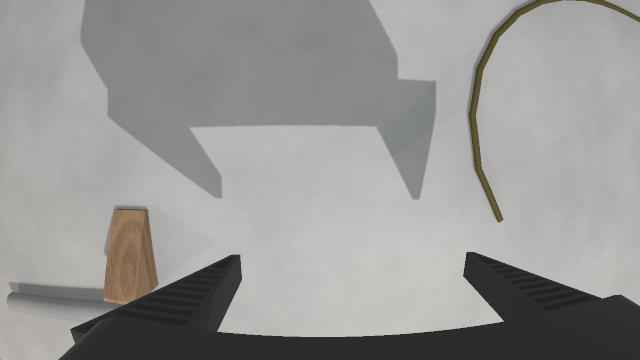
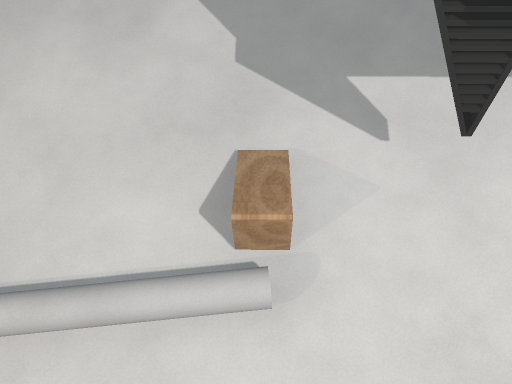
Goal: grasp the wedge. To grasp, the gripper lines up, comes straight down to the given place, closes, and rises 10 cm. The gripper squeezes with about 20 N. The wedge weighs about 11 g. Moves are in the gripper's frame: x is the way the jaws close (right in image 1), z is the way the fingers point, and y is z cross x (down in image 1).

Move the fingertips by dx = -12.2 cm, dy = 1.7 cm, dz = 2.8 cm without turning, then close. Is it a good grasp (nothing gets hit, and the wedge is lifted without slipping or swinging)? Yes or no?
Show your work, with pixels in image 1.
Open fingertips: (72, 258) and (208, 274)
Their height above the table: 1.4 cm
Way in: clear.
The fingers overlap it by 0.9 cm from their tips.
Width at the pads: 2.2 cm
Once gripped, the pads press on it head-on.
Weight: about 11 g
Center of mass: (130, 263), 0.0 cm horizontally from the middle of where it's gripped
The pads can hold that.
Answer: Yes
